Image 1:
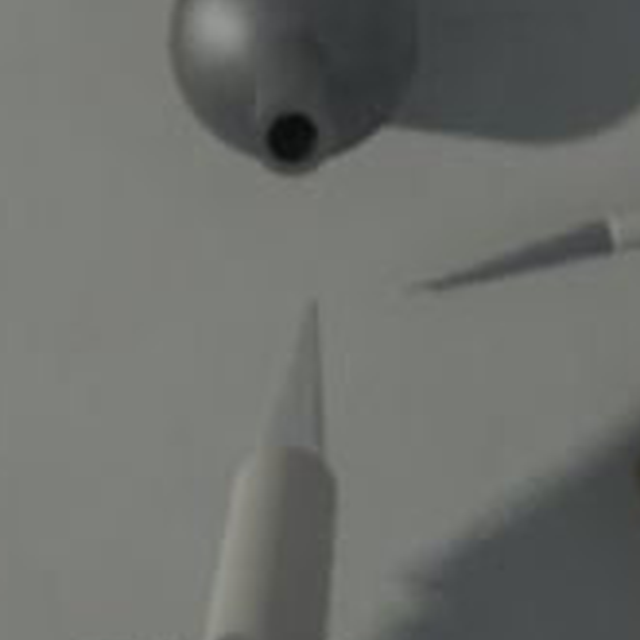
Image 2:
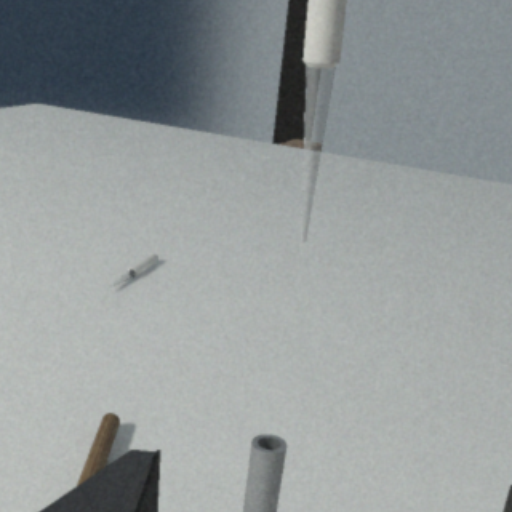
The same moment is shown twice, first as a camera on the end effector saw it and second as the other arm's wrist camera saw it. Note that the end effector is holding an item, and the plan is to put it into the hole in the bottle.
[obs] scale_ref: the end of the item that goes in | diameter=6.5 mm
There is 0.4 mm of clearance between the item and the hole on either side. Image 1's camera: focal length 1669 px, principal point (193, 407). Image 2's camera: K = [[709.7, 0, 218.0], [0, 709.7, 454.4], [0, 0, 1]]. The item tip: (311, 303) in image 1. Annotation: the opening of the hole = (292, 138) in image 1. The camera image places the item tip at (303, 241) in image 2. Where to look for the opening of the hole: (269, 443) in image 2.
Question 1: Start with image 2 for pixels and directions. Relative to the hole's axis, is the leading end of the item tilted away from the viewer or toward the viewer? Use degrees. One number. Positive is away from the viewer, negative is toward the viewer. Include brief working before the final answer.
If it were straight, the item would be seen about 74° from end-on
It's seen about 72° from end-on
Its tail end leans 74 - 72 = 2° toward the viewer, so its leading end points away from the viewer
So: 2

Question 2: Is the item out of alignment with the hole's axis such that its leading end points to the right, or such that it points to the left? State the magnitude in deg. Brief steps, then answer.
Leading end at (303, 241)
50 mm back along its center line: (326, 13)
If it were straight, that would be at (336, 13)
The difference has a component of 10.1 px to the left
At about 4.61 px/mm, that's 10.1 / 4.61 = 2.2 mm
Its tail end leans asin(2.2 / 50) = 3° that way, so its leading end points to the right
So: 3° right

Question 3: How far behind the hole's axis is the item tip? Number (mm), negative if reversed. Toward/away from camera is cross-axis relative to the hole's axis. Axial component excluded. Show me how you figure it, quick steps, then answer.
Image 2: leading end at (303, 241), hole at (269, 443)
Image 1: leading end at (311, 303), hole at (292, 138)
Let g be the gap along the axis, d the offset away from image 2's camera, and s the offset to the right in image 2
s ≈ 1.4 mm
In image 2 it looks 52.5 mm out along the axis: 0.85 g + 0.53 d = 52.5
In image 1 it looks 16.5 mm out along the axis: 0.28 g - 0.73 d + 0.63 s = 16.5
Solving: g = 60.6 mm, d = 1.9 mm
So: 1.9
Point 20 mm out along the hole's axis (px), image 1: (292, 183)
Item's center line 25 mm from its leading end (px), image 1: (297, 407)
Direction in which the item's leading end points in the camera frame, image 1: [0.11, -0.42, 0.90]
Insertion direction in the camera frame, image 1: [0.06, -0.43, 0.90]
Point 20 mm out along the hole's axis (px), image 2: (277, 384)
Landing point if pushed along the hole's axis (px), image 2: (274, 441)
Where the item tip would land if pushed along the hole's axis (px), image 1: (308, 136)

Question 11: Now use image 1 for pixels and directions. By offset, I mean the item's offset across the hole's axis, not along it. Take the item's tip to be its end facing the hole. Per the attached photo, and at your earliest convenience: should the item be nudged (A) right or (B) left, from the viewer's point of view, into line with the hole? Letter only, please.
B
